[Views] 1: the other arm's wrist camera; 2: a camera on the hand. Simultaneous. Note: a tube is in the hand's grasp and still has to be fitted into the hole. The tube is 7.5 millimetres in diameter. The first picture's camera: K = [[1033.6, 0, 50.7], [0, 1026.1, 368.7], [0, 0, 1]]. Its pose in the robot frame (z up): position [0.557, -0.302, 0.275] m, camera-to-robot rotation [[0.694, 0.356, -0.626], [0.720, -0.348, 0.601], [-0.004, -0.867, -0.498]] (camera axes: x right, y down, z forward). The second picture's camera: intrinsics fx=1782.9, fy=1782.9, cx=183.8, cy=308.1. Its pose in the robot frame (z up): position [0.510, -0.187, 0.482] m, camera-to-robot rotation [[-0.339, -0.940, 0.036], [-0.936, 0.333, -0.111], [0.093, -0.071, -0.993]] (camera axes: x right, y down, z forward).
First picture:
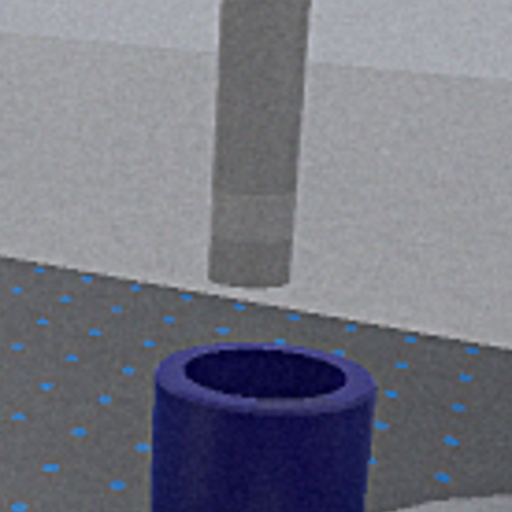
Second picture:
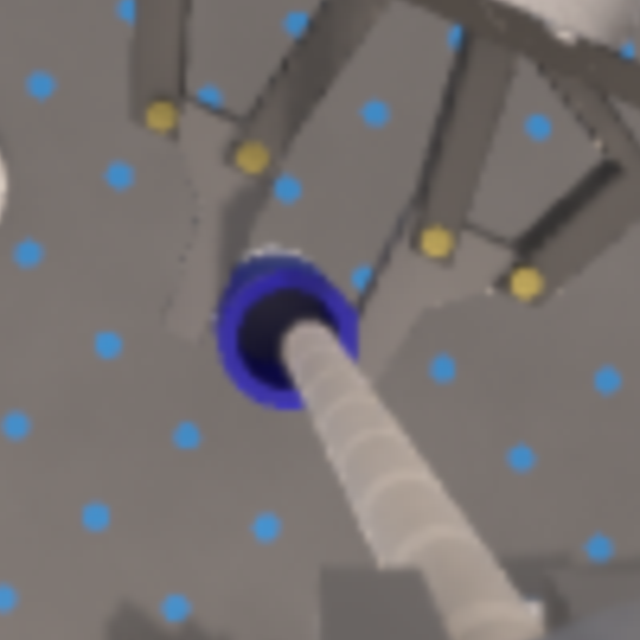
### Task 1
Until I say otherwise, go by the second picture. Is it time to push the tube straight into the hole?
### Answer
Yes. It's lined up and straight, so slide it straight in.
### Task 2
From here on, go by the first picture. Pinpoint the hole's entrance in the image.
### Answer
[263, 372]
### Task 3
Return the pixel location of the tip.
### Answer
[248, 278]
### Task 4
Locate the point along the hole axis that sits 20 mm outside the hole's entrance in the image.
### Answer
[278, 158]
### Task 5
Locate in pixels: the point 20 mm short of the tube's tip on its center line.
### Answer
[262, 49]
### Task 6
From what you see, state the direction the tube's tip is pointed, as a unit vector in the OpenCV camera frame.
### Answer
[0.00, 0.95, 0.31]
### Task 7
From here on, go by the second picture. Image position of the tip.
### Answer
[309, 348]
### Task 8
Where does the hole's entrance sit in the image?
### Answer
[288, 339]
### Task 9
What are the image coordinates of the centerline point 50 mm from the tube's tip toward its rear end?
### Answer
[344, 407]
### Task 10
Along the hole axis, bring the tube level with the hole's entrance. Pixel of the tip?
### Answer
[304, 340]
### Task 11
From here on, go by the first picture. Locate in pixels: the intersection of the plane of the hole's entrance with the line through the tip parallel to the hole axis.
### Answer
[242, 375]
